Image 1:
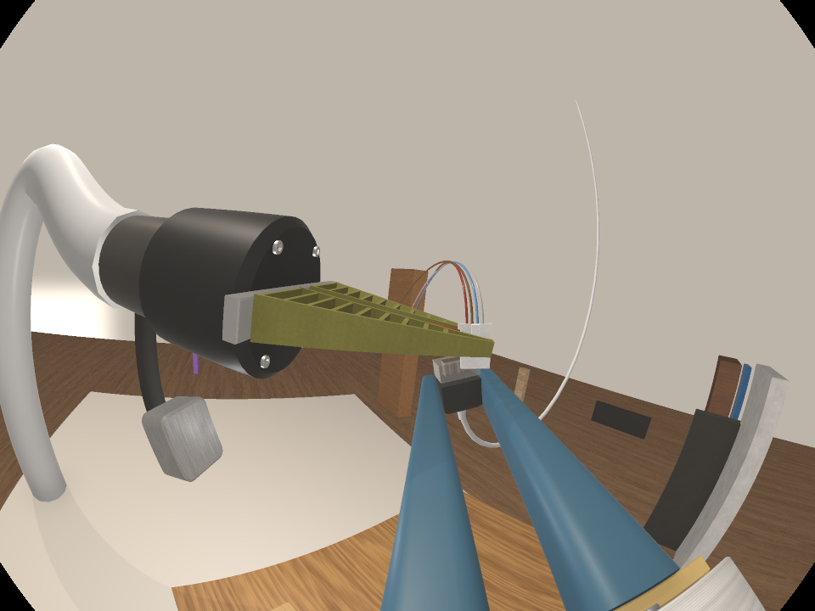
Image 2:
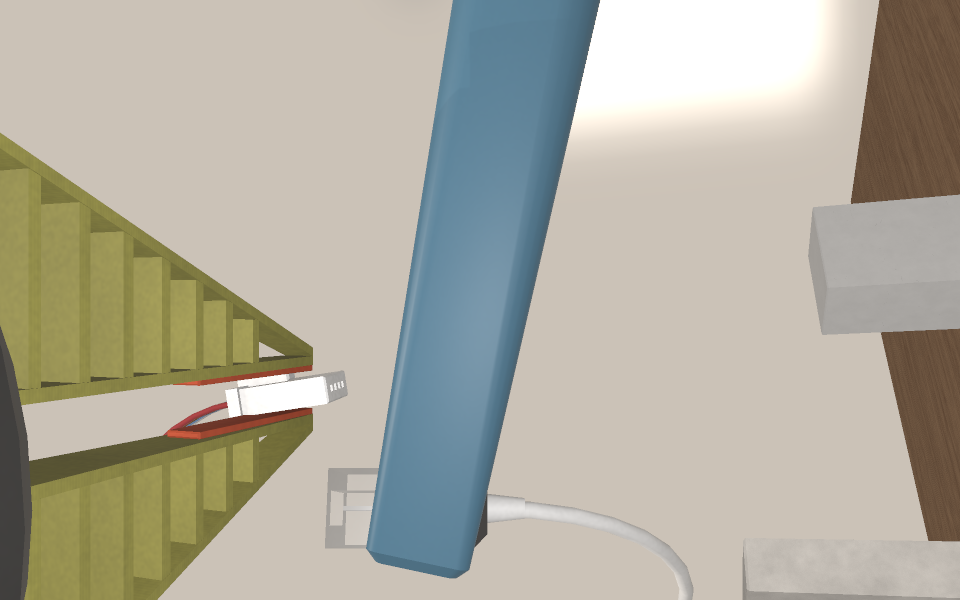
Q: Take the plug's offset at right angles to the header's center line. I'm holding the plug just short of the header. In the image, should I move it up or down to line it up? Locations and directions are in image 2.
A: down

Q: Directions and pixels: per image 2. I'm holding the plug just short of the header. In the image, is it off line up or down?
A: up

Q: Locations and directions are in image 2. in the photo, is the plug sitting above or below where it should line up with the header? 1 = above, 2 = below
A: 1

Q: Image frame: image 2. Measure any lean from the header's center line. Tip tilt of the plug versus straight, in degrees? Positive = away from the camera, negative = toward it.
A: -8.9°

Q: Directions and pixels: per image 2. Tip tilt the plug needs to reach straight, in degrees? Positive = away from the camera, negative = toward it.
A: +8.9°

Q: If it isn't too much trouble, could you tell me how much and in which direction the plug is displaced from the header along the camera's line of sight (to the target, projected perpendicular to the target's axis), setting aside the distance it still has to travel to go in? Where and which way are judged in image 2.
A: 3.4 mm away from the camera

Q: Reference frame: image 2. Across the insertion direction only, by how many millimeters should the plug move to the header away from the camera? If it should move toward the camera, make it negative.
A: -3.4 mm

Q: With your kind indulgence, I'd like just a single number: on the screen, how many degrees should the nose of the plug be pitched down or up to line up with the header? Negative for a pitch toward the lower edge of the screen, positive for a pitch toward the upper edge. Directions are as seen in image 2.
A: -7.7°

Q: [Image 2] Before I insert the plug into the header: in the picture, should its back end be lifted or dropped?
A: Lifted

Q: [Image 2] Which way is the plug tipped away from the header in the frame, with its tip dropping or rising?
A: rising
